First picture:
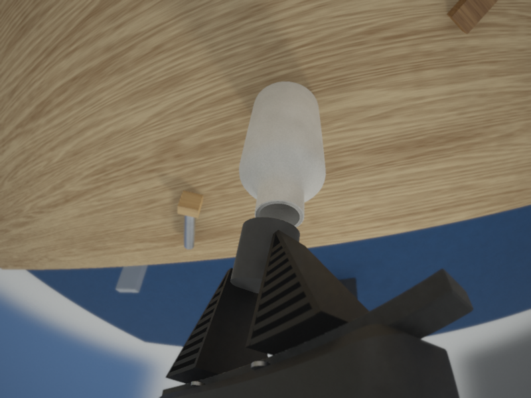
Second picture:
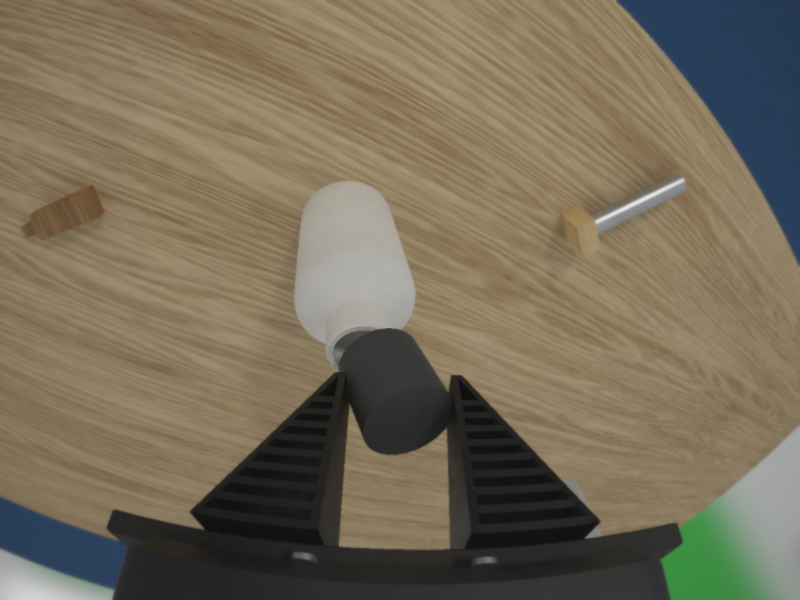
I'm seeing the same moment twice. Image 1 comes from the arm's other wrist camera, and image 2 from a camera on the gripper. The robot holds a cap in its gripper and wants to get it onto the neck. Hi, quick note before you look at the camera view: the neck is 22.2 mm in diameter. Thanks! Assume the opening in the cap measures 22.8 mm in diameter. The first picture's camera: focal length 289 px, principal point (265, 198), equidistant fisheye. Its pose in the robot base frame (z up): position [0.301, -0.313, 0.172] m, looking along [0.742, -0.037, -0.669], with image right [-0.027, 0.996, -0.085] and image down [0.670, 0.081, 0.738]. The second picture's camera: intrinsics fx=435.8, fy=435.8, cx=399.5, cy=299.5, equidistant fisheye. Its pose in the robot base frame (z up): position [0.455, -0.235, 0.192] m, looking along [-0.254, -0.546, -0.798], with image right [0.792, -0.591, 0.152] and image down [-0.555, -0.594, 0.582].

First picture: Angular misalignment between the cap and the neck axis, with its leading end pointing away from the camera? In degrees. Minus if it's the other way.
-11
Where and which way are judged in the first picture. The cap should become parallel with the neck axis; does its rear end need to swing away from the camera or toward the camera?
toward
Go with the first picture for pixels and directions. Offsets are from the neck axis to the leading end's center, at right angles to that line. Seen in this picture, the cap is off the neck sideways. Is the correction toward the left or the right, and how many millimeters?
Toward the right, 3.1 mm
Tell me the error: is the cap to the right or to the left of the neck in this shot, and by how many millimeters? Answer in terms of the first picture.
To the left, 3.1 millimeters
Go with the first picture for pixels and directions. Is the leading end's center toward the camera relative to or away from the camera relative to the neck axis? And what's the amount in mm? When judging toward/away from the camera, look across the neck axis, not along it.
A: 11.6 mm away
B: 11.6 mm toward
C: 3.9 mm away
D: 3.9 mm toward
C
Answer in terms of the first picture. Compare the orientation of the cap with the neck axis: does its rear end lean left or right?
left
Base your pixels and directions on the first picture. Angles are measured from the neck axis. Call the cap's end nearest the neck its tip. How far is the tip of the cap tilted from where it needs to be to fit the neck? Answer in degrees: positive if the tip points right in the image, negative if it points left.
+4°
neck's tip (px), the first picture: (279, 217)
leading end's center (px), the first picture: (271, 230)
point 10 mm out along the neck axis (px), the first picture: (278, 235)
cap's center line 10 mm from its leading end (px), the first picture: (267, 251)
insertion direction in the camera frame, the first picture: [0.08, -0.74, 0.67]
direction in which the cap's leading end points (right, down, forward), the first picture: [0.16, -0.84, 0.51]
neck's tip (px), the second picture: (361, 352)
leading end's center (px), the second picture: (379, 362)
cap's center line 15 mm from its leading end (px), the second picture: (395, 395)
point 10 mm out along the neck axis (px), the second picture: (364, 375)
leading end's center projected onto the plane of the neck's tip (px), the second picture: (377, 351)
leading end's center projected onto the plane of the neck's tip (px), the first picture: (272, 221)
